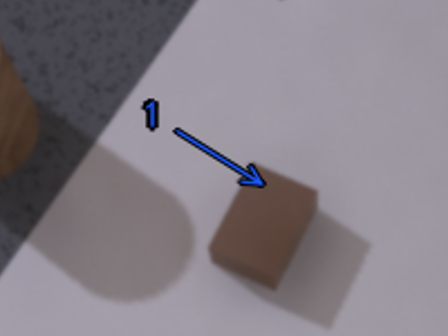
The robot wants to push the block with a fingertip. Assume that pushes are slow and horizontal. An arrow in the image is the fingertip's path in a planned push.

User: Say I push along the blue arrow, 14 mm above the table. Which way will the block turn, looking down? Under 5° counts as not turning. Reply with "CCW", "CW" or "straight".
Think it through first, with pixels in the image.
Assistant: The push goes from (176, 131) to (261, 183).
In the image, it goes mostly right.
The center of mass is at (264, 227). Projected to the push's height, it's at (263, 222).
The push's line passes above the center of mass.
Pushing right, above the center of mass, turns it clockwise.
Answer: CW
